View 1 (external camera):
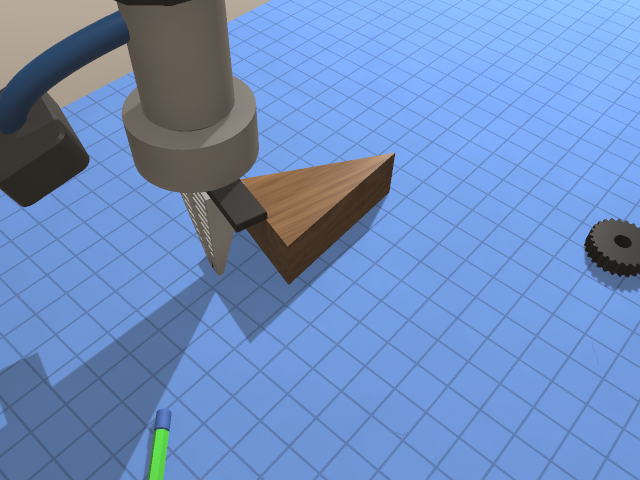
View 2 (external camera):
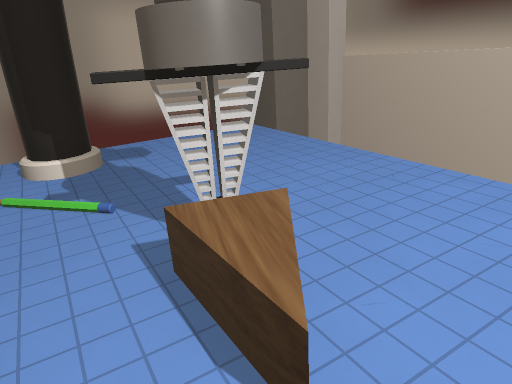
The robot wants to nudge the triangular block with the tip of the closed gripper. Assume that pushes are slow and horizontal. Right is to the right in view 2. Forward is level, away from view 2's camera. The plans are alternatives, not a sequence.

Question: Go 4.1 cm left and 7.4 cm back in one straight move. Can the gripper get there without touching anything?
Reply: No

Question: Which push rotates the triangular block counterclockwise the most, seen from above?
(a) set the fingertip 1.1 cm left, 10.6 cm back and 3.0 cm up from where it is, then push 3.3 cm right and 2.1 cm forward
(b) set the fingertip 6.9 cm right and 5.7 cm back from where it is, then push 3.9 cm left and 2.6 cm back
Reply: (a)

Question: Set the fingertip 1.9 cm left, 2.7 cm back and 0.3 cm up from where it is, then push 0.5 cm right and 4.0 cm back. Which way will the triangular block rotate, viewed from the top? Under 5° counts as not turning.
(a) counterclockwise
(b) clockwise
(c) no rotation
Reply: a

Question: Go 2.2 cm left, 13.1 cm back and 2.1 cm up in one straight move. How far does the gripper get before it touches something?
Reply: About 3.6 cm

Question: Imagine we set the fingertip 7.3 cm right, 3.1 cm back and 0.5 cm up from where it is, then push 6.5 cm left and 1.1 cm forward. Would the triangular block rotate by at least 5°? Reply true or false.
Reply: true

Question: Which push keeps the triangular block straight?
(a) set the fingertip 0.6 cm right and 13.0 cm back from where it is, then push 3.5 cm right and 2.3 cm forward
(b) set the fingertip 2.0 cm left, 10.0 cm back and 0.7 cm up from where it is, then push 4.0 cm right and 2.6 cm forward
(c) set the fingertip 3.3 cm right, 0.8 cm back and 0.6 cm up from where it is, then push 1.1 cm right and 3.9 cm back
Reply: (b)

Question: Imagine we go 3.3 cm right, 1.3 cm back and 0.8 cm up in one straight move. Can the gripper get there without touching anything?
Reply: Yes.

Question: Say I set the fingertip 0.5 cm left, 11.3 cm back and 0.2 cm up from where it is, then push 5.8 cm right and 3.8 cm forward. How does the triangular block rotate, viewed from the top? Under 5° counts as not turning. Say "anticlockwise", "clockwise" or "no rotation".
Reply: anticlockwise

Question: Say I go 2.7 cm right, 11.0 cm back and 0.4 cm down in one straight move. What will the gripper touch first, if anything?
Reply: The triangular block
